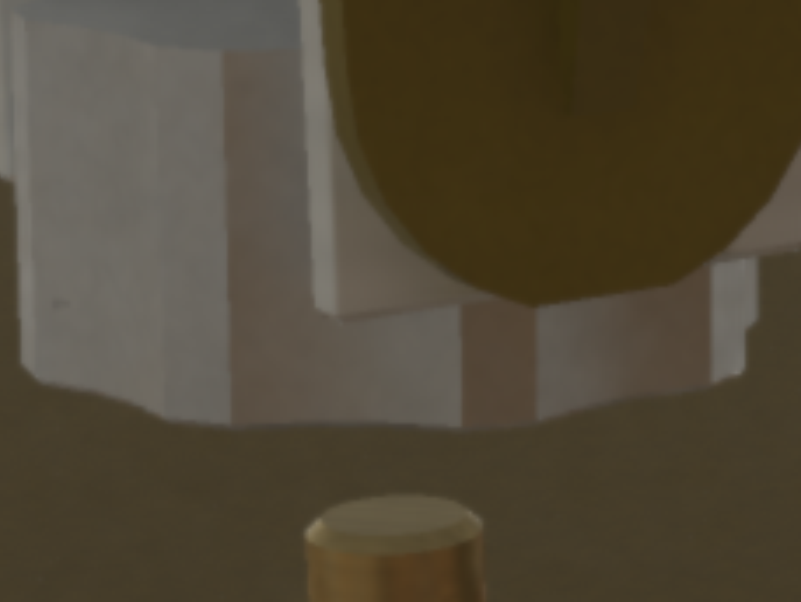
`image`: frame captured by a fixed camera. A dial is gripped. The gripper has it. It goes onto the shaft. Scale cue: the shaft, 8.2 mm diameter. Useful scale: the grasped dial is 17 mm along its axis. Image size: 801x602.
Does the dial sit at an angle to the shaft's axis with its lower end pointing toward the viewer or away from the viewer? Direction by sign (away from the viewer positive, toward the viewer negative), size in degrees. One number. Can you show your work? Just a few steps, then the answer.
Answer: Lower end at (395, 347)
10 mm back along its center line: (390, 134)
If it were straight, that would be at (385, 135)
The difference has a component of 0.6 px away from the viewer
At about 4.21 px/mm, that's 0.6 / 4.21 = 0.1 mm
Its rear end leans asin(0.1 / 10) = 1° that way, so its lower end points toward the viewer
Final answer: -1
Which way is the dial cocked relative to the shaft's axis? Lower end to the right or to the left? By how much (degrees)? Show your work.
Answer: Lower end at (395, 347)
10 mm back along its center line: (390, 134)
If it were straight, that would be at (385, 135)
The difference has a component of 5.6 px to the right
At about 21.75 px/mm, that's 5.6 / 21.75 = 0.3 mm
Its rear end leans asin(0.3 / 10) = 2° that way, so its lower end points to the left
Final answer: Left, 2°
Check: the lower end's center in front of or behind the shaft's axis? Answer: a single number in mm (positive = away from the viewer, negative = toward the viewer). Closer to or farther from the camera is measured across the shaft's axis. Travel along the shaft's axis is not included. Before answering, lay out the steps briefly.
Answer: Lower end at (395, 347), shaft at (393, 515)
Gap along the axis ≈ 7.6 mm
Pushed straight on, it lands at (402, 505)
Its miss has a component of 8.9 px away from the viewer
Scale that way ≈ 5.78 px/mm
Offset = 8.9 / 5.78 = 1.5 mm
Final answer: +1.5
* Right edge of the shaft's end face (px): (466, 511)
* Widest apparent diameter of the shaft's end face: 147 px
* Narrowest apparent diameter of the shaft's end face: 40 px
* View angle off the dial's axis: 77°
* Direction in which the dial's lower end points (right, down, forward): [0.01, 0.99, 0.15]
